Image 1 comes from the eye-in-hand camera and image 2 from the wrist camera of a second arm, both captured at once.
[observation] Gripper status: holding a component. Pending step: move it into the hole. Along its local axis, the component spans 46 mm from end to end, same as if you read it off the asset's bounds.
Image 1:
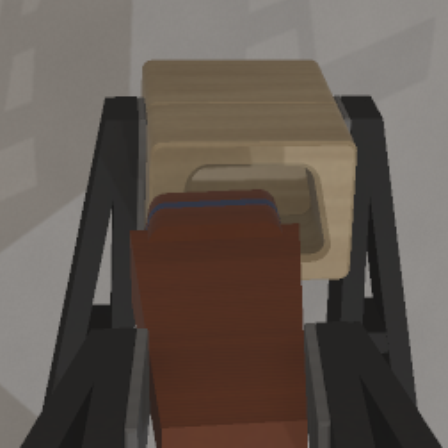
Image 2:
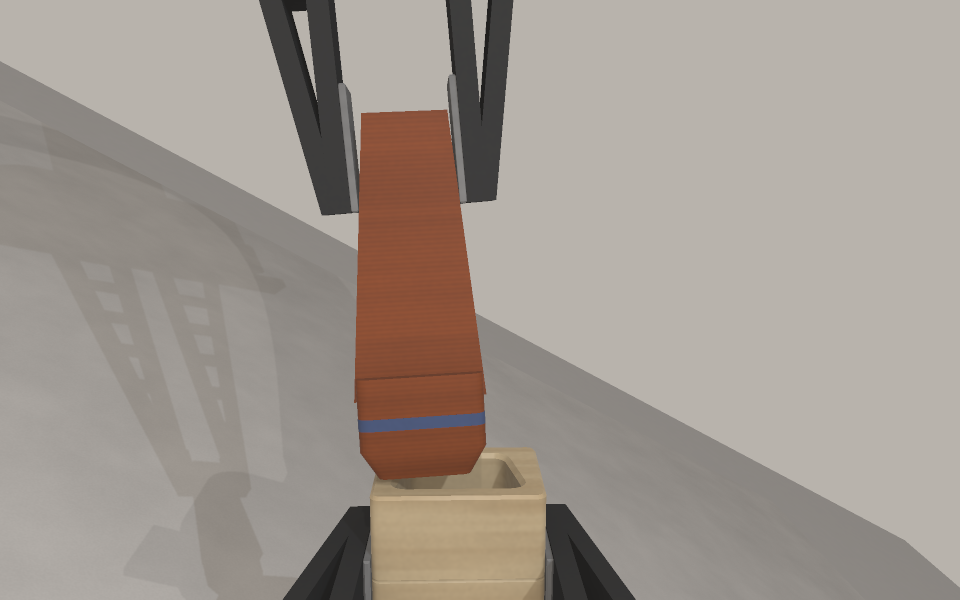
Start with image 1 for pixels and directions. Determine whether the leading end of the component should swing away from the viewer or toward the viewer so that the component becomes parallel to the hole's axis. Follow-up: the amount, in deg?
toward, 6°
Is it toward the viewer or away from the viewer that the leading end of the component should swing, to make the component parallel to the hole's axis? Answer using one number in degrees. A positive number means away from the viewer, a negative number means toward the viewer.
-6
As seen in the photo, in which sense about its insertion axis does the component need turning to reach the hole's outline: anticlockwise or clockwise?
clockwise
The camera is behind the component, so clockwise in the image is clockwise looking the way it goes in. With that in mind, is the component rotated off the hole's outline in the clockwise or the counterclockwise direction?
It's rotated off in the counterclockwise direction.
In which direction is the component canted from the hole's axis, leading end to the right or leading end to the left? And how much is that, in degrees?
right, 1°
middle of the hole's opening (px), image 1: [252, 213]
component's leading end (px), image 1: [211, 225]
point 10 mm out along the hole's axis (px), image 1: [263, 259]
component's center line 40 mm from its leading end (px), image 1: [231, 415]
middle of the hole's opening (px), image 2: [458, 469]
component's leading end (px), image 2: [425, 467]
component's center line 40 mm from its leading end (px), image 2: [407, 159]
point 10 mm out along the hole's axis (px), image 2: [458, 397]
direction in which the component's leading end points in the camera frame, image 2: [0.05, 0.99, 0.10]
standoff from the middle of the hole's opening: 0.7 mm
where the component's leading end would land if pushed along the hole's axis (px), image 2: [425, 472]
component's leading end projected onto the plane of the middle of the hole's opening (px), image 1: [211, 222]
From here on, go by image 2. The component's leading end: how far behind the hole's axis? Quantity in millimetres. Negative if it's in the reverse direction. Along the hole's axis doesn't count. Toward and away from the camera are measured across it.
-0.8
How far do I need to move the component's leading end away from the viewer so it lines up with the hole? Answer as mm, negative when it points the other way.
0.8
